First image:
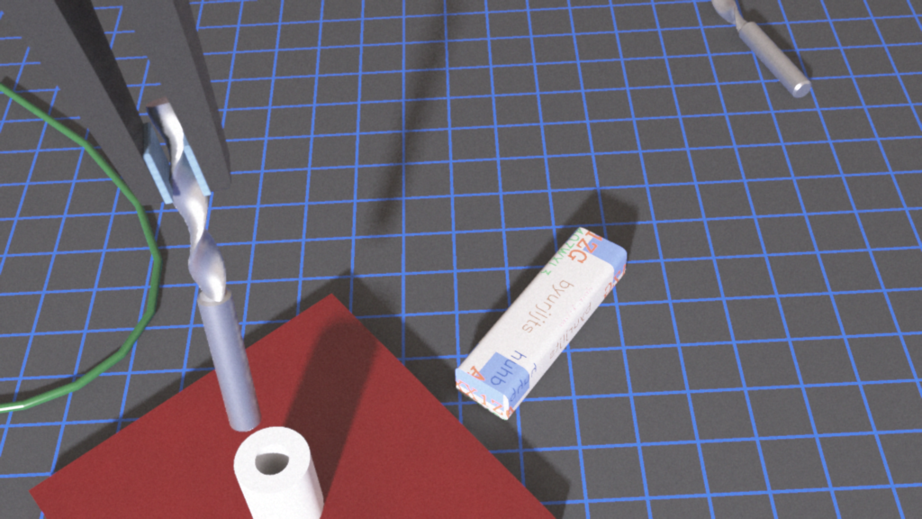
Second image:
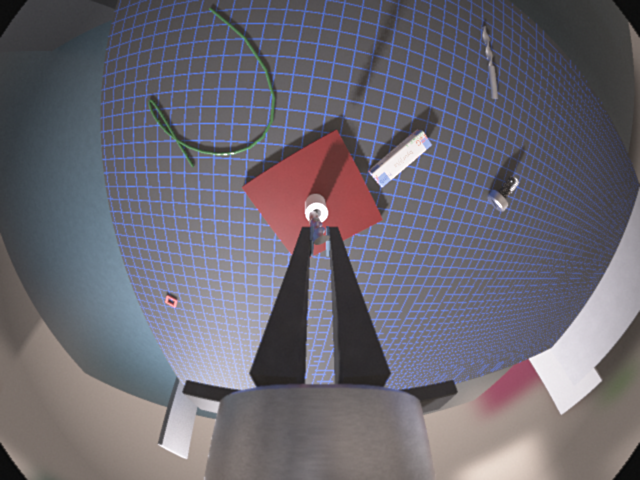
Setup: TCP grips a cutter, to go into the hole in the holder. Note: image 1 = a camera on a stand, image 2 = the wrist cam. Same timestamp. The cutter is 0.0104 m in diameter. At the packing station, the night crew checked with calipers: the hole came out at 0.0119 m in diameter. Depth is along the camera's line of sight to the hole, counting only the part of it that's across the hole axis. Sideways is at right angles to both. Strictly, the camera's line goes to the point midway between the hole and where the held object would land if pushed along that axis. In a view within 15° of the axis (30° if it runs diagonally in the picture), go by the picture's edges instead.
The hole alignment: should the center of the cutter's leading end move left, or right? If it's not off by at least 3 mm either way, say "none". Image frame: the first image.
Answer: right
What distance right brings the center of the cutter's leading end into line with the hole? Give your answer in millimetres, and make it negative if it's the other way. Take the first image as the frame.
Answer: 3.8
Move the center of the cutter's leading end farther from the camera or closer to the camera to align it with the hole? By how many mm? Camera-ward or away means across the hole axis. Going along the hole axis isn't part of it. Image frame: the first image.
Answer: closer, 5.8 mm
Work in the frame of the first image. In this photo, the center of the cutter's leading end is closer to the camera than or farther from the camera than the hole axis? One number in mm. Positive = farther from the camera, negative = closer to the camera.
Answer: 5.8
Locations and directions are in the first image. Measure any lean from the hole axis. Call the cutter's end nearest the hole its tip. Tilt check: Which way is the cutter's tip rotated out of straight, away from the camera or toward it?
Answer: The tip is rotated 16° toward the camera.
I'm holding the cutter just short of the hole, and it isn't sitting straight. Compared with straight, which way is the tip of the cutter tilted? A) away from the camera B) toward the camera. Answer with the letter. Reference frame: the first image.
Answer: B
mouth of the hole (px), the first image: (272, 459)
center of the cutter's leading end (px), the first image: (246, 422)
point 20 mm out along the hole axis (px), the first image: (261, 429)
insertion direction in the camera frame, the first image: [0.04, 0.64, 0.77]
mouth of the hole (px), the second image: (316, 213)
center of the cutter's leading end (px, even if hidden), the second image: (312, 215)
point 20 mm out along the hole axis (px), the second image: (317, 220)
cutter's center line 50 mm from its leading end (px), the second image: (315, 222)
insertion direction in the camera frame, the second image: [-0.06, -0.49, 0.87]
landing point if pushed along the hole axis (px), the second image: (312, 209)
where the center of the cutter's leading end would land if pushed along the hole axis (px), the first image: (256, 450)
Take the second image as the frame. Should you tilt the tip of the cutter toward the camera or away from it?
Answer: toward
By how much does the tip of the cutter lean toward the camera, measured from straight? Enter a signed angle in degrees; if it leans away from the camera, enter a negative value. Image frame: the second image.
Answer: -16°
